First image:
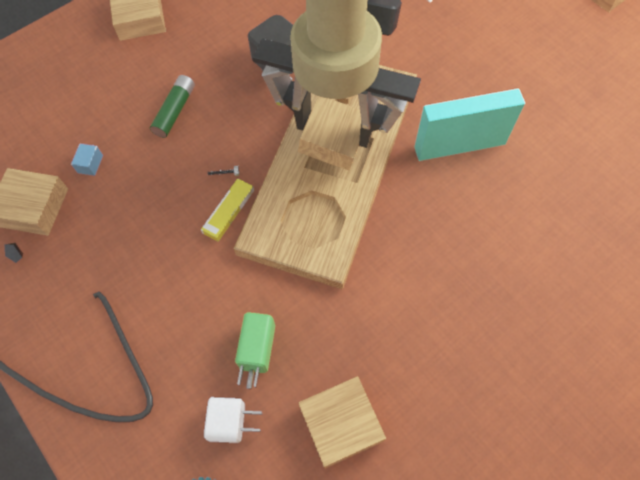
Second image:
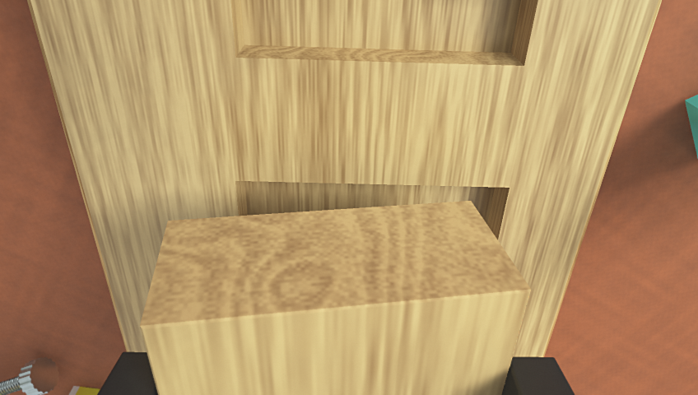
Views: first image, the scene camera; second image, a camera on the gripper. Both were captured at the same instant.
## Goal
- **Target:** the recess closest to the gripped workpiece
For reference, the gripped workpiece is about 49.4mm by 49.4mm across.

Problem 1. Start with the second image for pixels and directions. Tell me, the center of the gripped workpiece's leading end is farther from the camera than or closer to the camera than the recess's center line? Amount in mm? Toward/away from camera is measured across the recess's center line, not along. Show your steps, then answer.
The second image: leading end at (325, 319), recess at (366, 288)
The first image: leading end at (332, 139), recess at (339, 152)
Let g be the gap along the axis, d the offset away from the second image's camera, and s the offset to the right in the second image
s ≈ -8.1 mm
In the second image it looks 5.3 mm out along the axis: 0.66 g + 0.75 d + 0.04 s = 5.3
In the first image it looks 11.7 mm out along the axis: 0.55 g - 0.81 d - 0.23 s = 11.7
Solving: g = 12.6 mm, d = -3.6 mm
Final answer: Closer, 3.6 mm
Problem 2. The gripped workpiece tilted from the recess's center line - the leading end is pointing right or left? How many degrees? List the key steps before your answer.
Leading end at (325, 319)
10 mm back along its center line: (332, 361)
If it were straight, that would be at (323, 361)
The difference has a component of 8.8 px right
At about 5.83 px/mm, that's 8.8 / 5.83 = 1.5 mm
Its rear end leans asin(1.5 / 10) = 9° that way, so its leading end points left
Final answer: Left, 9°
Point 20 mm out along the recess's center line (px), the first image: (339, 140)
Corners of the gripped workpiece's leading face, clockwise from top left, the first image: (315, 109), (365, 127), (349, 171), (297, 152)
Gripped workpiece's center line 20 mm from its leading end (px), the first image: (335, 127)
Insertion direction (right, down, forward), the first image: [0.02, 0.42, 0.91]
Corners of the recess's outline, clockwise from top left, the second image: (235, 180), (509, 187), (468, 372), (253, 368)
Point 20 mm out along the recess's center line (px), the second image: (370, 363)
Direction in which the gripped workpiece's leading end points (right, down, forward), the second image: [-0.15, -0.52, 0.84]
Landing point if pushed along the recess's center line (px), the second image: (328, 275)
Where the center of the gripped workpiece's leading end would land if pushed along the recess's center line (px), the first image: (332, 147)
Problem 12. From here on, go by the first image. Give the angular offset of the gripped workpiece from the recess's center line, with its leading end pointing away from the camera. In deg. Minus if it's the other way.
3
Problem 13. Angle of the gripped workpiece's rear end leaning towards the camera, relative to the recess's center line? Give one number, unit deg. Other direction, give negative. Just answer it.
3
